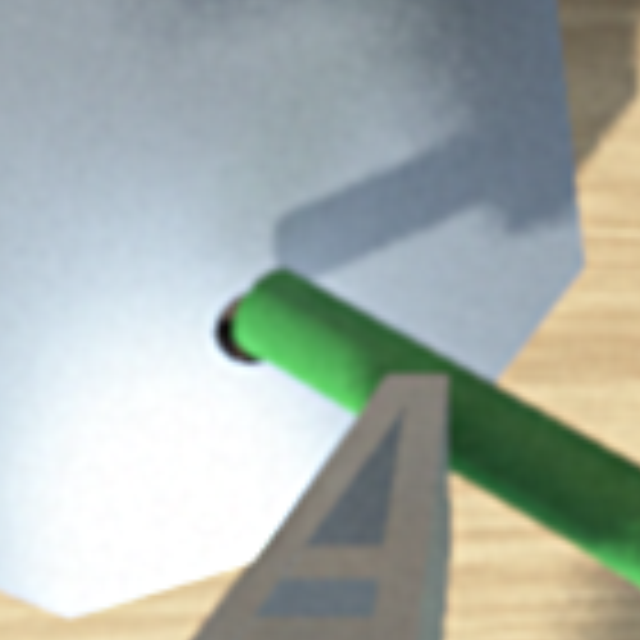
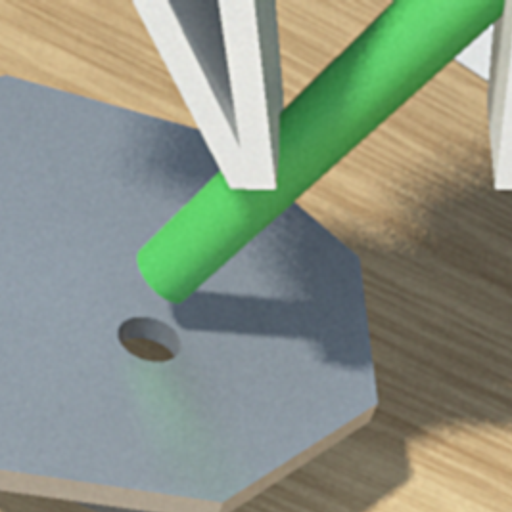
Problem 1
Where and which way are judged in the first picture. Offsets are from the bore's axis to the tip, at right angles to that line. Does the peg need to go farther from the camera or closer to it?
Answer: Farther from the camera, by 4 mm.
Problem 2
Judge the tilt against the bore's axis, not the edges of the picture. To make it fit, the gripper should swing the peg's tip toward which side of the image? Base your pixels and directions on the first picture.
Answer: Right
